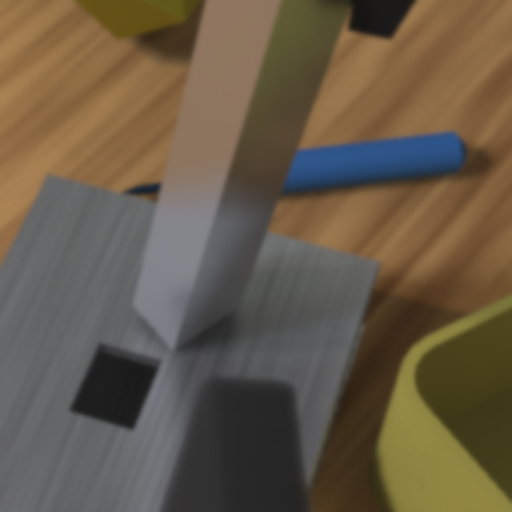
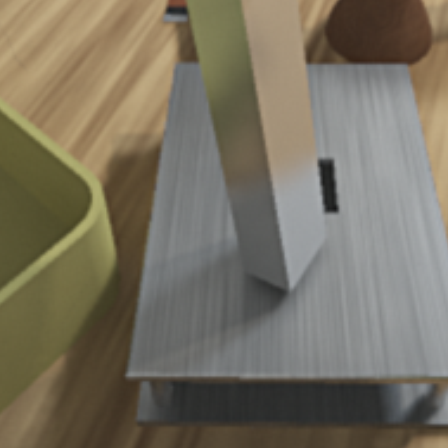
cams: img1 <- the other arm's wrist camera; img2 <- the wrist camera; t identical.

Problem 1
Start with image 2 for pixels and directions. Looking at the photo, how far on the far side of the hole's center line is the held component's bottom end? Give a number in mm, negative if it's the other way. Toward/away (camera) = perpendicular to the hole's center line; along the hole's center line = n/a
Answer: -22.8
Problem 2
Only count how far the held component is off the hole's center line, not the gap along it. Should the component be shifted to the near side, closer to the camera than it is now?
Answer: No
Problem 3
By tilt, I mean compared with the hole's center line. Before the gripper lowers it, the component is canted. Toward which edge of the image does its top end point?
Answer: Left
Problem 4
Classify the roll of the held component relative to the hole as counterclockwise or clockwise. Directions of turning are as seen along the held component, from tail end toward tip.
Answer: Clockwise
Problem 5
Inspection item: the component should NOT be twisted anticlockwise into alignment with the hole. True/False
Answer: False
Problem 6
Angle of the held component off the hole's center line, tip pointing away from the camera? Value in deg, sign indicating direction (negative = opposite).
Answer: -6
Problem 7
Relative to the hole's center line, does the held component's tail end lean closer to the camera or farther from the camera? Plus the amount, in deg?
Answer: 6° farther
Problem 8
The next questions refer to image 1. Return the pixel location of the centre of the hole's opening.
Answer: (116, 385)
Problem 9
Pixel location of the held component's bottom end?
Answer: (185, 307)
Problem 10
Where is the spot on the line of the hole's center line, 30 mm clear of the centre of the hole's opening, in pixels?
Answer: (120, 287)
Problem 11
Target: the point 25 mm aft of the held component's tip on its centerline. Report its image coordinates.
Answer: (206, 240)
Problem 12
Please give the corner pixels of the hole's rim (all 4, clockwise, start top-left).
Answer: (99, 342), (162, 360), (133, 430), (68, 411)
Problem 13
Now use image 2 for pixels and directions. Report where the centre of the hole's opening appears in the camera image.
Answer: (311, 184)
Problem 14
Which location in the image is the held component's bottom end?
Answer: (286, 254)
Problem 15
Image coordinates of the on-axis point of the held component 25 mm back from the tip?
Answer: (273, 178)
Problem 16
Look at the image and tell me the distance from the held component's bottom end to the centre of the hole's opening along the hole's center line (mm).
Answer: 1.7
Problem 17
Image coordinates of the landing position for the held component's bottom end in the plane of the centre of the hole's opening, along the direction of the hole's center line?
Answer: (286, 259)
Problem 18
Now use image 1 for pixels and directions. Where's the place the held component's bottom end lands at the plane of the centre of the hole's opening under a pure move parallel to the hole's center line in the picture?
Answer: (184, 312)
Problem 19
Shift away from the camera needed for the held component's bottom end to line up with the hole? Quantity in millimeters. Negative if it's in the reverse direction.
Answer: -19.7
